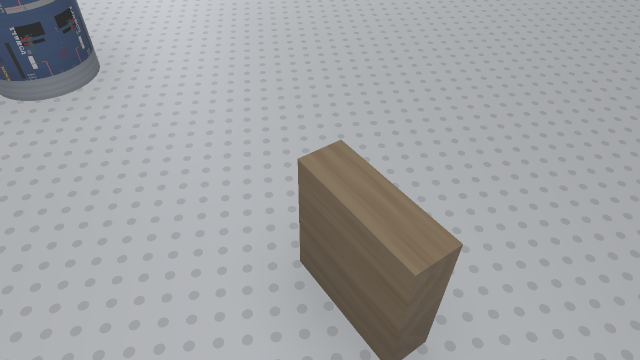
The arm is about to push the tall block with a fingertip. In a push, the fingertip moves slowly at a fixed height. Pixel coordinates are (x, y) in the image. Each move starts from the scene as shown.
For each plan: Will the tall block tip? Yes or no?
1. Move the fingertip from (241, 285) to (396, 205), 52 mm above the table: Yes
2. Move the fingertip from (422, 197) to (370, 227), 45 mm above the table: Yes
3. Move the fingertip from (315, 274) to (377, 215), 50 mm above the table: Yes
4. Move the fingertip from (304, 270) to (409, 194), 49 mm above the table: Yes
